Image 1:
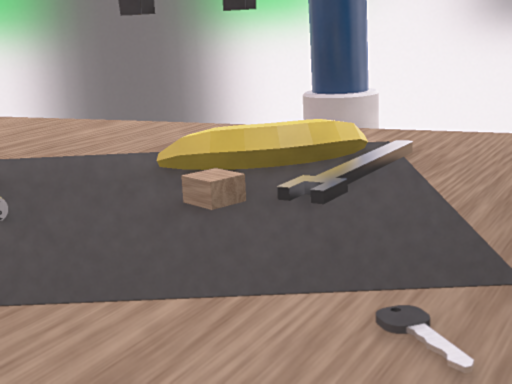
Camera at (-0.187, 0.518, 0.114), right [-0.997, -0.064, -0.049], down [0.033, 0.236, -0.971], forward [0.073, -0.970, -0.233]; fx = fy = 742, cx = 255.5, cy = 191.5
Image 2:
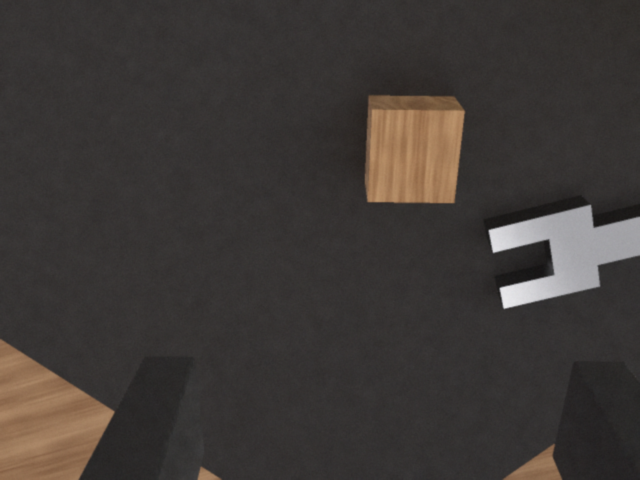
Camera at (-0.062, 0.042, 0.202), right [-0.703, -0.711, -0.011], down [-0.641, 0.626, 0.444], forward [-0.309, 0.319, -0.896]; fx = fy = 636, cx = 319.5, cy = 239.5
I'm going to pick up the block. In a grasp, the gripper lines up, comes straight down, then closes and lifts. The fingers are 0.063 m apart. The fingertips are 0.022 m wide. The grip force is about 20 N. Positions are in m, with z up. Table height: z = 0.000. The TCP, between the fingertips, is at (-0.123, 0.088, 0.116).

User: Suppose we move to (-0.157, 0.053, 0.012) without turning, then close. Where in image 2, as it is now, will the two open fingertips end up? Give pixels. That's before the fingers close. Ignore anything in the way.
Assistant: (411, 186) and (609, 188)

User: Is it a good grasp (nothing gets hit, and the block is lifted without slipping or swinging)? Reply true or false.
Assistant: false
